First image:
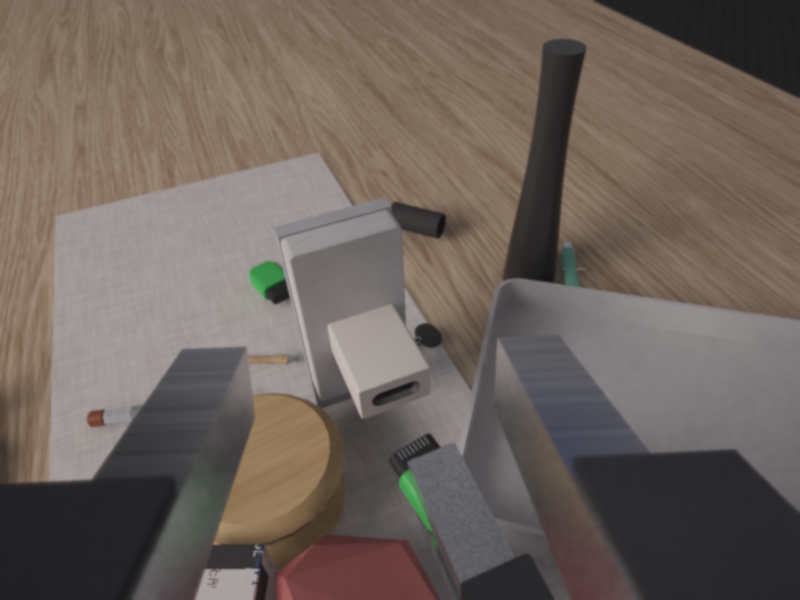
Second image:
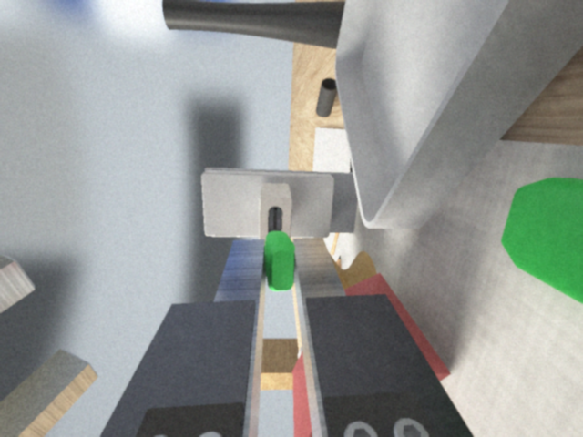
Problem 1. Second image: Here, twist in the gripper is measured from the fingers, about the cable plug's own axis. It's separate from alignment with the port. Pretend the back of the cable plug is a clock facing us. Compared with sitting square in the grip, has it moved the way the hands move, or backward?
It has moved the way the hands move, 3°.

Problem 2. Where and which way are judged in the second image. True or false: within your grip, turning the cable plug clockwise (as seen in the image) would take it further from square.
True

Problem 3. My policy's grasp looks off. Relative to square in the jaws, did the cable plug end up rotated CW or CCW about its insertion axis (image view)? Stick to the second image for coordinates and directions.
CW

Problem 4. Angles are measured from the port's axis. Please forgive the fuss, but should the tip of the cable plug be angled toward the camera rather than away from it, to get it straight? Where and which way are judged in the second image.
Yes

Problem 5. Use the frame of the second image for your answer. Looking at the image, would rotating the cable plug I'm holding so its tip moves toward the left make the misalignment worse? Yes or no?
Yes

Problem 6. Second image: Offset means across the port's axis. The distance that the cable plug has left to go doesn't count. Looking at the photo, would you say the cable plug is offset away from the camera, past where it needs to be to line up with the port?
Yes

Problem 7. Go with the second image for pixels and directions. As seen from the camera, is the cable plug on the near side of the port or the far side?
far

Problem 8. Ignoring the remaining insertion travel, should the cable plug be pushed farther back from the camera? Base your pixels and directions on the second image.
No.
